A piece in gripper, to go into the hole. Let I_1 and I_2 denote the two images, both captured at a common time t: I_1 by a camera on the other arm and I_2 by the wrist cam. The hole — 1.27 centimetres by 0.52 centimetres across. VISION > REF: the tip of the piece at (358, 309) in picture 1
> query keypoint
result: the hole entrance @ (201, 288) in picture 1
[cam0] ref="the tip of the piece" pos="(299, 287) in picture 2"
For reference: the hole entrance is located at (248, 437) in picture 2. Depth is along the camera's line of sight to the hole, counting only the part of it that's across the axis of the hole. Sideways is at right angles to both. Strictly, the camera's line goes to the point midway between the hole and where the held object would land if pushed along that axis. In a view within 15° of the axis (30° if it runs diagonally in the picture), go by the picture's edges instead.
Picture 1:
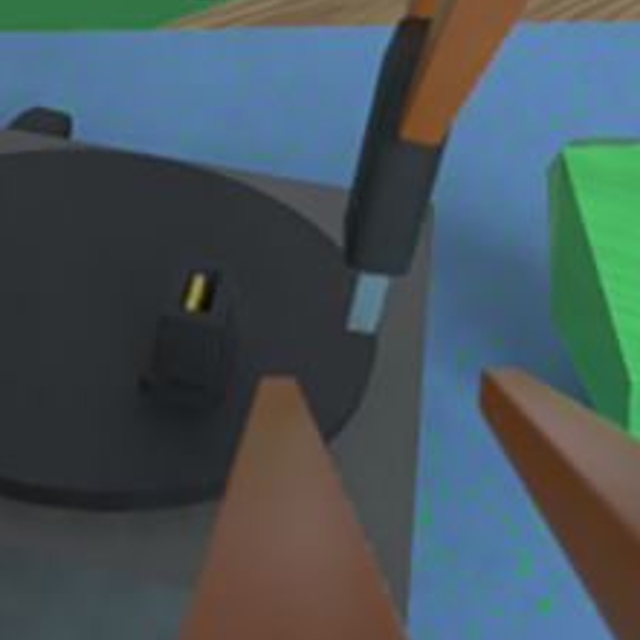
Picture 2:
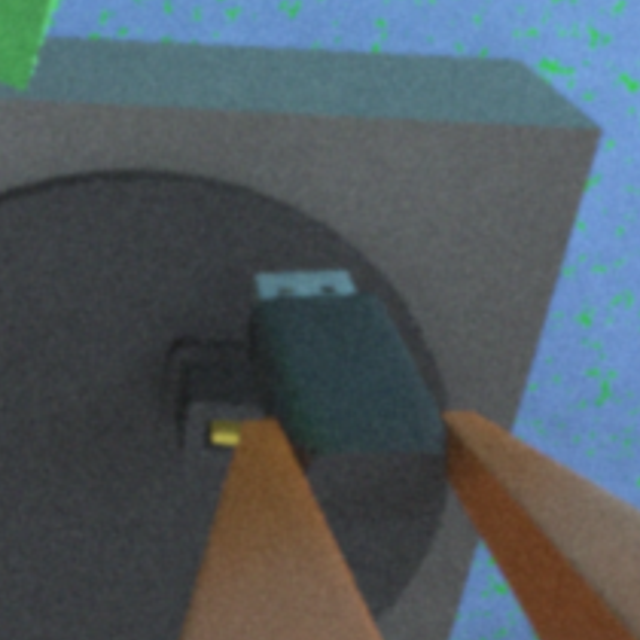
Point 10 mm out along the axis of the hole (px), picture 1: (209, 239)
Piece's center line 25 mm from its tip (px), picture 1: (394, 174)
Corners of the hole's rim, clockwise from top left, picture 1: (193, 265), (222, 271), (210, 313), (179, 307)
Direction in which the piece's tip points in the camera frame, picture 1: [-0.04, 0.76, 0.65]
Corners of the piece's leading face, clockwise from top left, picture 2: (253, 274), (346, 270), (344, 301), (252, 305)
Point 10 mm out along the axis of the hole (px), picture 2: (257, 476)
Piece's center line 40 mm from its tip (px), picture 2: (360, 452)
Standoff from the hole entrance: 4 mm
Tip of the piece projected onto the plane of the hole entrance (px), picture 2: (294, 275)
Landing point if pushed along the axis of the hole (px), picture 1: (353, 327)
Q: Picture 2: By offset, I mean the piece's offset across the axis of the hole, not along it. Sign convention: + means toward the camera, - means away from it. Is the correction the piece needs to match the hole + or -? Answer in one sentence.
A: The correction is -.
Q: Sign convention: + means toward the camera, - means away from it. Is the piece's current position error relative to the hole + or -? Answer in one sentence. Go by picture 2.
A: The error is +.
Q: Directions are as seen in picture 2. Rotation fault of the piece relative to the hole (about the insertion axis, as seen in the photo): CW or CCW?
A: CCW
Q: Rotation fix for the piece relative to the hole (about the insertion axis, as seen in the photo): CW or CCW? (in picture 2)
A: CW
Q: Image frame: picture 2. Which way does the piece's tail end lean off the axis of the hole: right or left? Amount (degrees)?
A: 0°
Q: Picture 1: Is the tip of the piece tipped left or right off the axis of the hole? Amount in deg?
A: 0°
